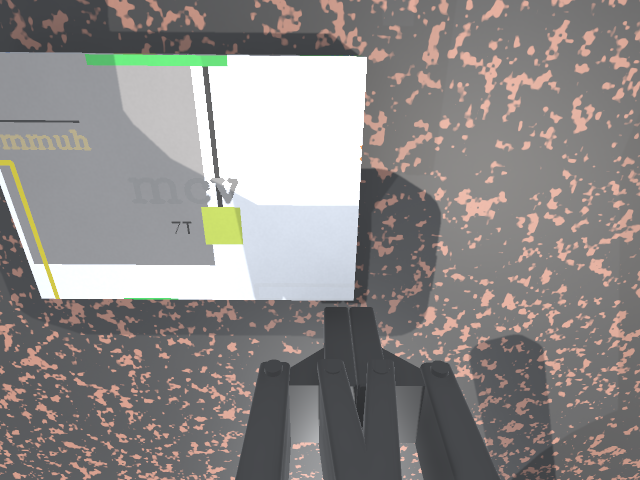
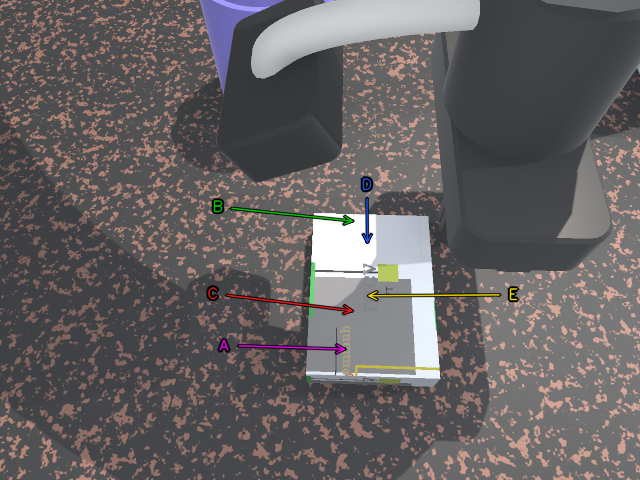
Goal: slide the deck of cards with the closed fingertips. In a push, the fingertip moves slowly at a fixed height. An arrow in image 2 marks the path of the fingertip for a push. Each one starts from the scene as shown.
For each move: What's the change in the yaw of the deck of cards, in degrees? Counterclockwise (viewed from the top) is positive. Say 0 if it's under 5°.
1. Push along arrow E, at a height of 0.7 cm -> 0
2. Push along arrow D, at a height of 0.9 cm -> 0
